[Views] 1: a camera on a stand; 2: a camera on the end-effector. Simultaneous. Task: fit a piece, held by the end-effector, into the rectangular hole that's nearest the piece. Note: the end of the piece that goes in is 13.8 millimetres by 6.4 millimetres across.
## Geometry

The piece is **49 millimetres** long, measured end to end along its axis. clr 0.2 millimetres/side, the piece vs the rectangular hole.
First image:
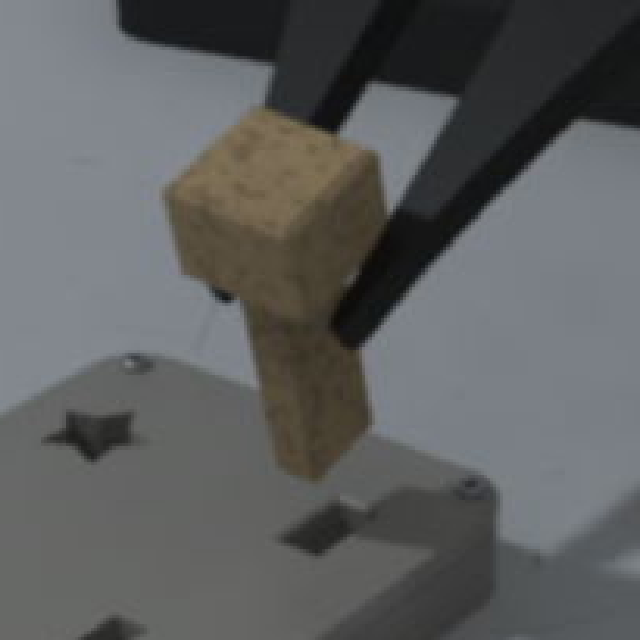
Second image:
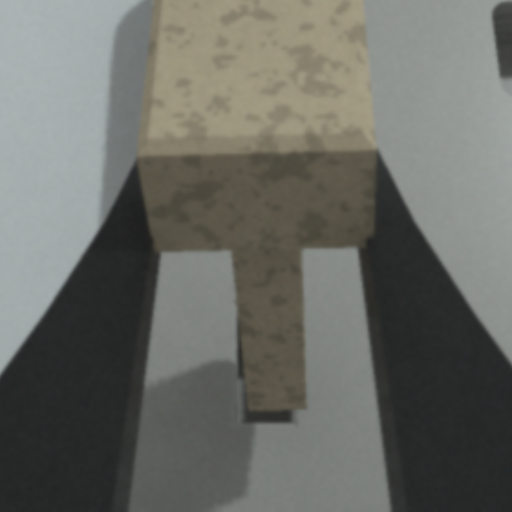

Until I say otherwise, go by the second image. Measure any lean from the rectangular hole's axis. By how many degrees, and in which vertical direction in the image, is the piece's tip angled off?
16° down
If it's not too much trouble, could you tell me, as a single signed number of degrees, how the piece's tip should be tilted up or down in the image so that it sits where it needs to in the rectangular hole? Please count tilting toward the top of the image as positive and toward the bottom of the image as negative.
+16°
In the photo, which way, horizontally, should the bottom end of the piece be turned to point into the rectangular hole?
Left
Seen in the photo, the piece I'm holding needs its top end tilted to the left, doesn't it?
No
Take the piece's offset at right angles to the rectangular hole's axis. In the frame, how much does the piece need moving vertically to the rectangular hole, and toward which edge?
1.8 mm, toward the top edge
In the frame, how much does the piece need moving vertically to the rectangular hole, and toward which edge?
1.8 mm, toward the top edge
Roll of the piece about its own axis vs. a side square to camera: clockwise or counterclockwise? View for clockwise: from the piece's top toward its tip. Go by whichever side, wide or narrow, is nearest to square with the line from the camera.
Clockwise
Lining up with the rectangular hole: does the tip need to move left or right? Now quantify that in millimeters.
1.5 mm left
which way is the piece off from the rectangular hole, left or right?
right
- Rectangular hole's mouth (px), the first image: [328, 524]
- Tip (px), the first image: [326, 446]
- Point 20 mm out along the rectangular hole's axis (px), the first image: [326, 398]
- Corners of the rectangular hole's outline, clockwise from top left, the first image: [277, 538], [338, 496], [378, 512], [317, 553]
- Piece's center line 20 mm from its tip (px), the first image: [304, 338]
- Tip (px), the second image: [277, 354]
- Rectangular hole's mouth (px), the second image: [263, 361]
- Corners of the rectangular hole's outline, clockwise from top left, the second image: [236, 304], [290, 304], [292, 422], [235, 422]
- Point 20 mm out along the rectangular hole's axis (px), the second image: [264, 317]
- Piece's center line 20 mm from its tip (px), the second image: [270, 252]
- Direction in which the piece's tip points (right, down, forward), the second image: [0.05, 0.74, 0.67]
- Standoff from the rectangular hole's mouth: 11.1 mm
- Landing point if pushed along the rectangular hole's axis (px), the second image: [276, 376]
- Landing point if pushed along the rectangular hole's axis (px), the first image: [327, 516]
